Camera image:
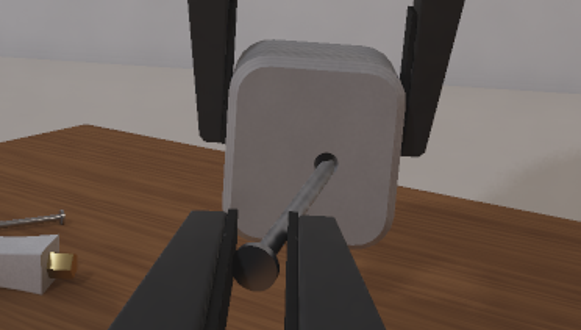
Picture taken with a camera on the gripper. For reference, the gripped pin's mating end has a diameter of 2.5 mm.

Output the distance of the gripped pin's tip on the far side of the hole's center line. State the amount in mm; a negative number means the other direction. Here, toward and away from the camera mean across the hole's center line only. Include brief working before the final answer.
Leading end at [332, 161], hole at [326, 164]
Gap along the axis ≈ 28.1 mm
Pushed straight in, it lands at [325, 110]
Its miss has a component of 53.7 px to the near side
Scale that way ≈ 5.18 px/mm
Offset = 53.7 / 5.18 = 10.4 mm
Answer: -10.4

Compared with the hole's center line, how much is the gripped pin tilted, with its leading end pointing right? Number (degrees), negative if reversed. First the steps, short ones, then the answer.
Leading end at [332, 161]
30 mm back along its center line: [273, 241]
If it were straight, that would be at [342, 246]
The difference has a component of 68.3 px left
At about 8.47 px/mm, that's 68.3 / 8.47 = 8.1 mm
Its rear end leans asin(8.1 / 30) = 16° that way, so its leading end points right
Answer: 16

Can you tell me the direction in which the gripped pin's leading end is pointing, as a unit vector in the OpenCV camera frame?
[0.30, -0.20, 0.93]

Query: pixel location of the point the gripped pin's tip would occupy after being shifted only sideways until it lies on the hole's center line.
[332, 225]

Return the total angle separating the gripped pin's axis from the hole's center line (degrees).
16
